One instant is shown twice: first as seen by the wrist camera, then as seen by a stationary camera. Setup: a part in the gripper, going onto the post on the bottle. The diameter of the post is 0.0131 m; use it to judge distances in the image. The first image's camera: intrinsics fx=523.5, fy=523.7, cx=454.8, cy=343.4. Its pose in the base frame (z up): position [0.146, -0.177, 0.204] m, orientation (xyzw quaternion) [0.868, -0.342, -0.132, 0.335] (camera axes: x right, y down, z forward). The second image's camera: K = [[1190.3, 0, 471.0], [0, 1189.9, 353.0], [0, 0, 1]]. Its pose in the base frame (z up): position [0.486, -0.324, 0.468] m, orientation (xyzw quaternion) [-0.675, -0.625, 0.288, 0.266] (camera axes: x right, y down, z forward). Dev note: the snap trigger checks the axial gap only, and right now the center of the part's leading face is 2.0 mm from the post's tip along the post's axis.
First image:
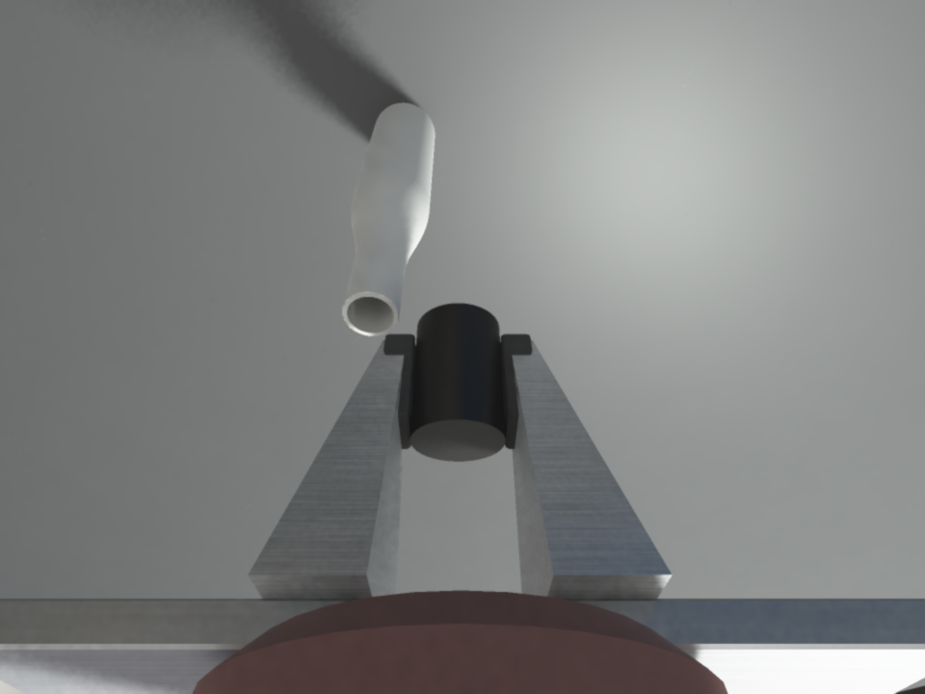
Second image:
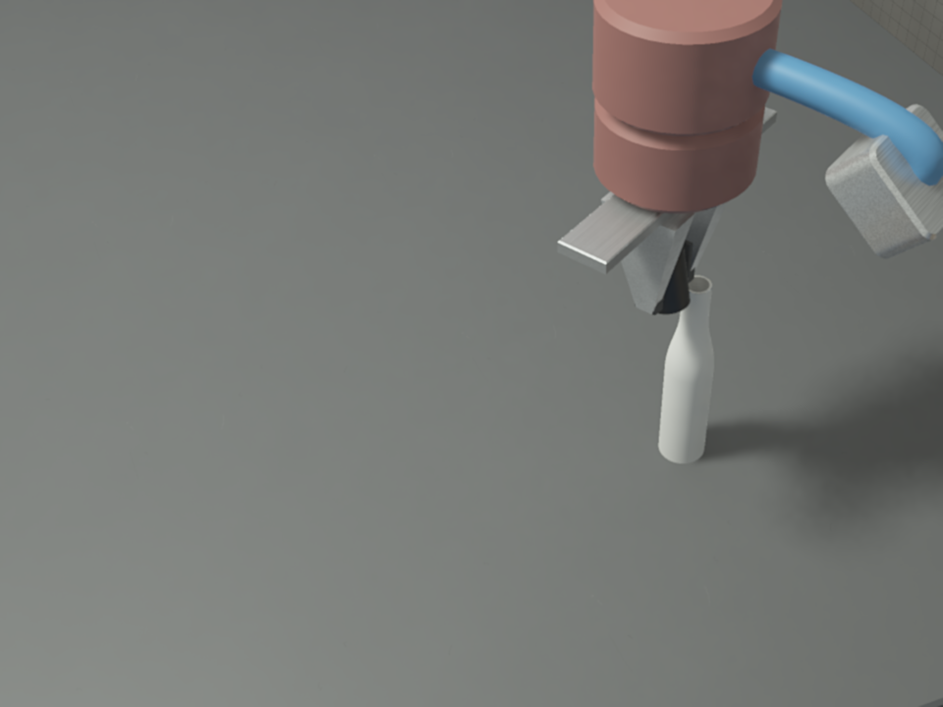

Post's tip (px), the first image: (370, 315)
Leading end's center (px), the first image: (458, 328)
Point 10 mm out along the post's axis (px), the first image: (364, 344)
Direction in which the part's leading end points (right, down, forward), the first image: [0.01, -0.81, 0.59]
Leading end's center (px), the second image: (669, 302)
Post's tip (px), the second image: (697, 284)
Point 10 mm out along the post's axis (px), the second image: (699, 267)
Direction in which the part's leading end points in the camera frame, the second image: [0.20, 0.79, 0.58]
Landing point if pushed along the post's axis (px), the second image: (668, 306)
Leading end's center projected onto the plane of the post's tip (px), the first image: (458, 323)
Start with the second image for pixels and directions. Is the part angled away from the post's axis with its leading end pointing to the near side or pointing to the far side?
Near side
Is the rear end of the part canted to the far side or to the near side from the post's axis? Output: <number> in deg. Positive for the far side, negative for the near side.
6
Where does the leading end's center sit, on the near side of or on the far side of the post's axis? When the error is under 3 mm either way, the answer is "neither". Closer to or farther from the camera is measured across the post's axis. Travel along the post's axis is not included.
Near side
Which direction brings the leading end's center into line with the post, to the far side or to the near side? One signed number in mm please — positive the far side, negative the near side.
16.4
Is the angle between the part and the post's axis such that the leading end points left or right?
Right
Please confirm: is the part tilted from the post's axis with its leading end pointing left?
No
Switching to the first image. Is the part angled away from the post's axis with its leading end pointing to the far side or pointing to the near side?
Near side
